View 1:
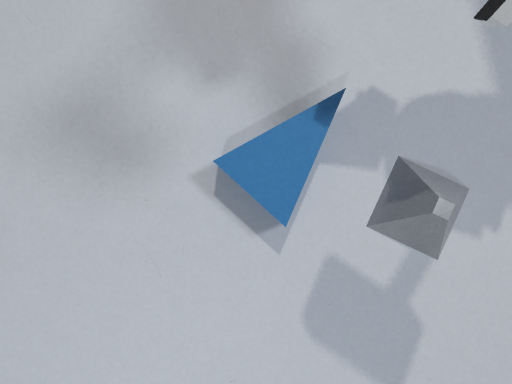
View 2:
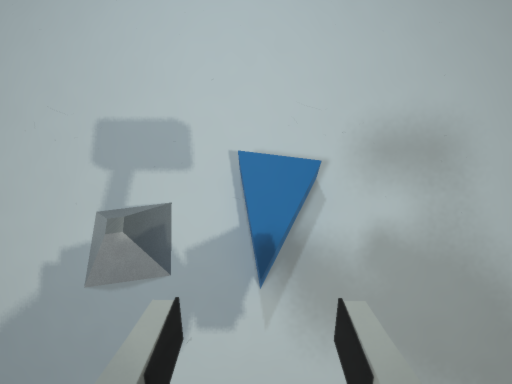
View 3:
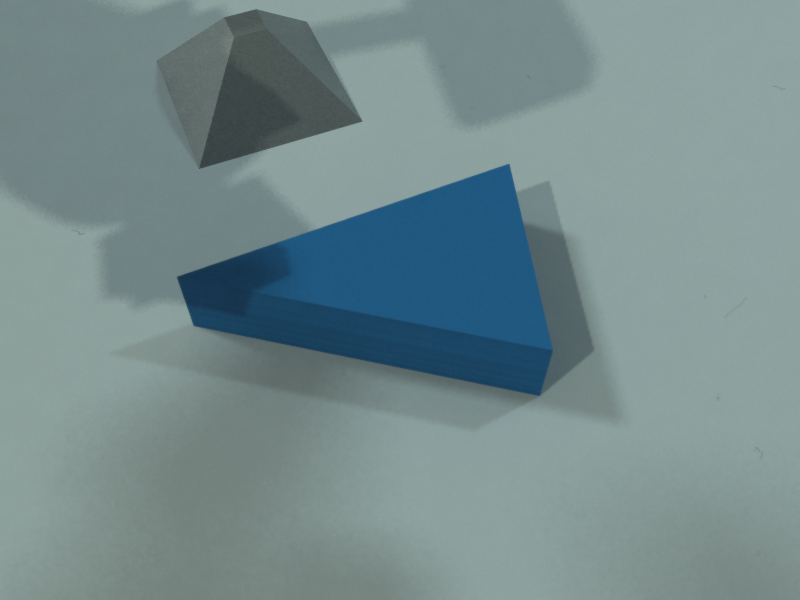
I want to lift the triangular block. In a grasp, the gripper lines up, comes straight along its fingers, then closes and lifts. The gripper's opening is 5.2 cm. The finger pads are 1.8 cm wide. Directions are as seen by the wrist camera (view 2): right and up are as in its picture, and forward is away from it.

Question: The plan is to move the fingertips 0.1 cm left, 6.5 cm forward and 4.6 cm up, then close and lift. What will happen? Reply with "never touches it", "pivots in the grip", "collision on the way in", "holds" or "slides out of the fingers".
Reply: never touches it

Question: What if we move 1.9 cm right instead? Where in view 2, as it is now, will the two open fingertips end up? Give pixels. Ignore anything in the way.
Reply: (236, 318) and (390, 319)

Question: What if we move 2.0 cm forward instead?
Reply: (193, 297) and (322, 298)
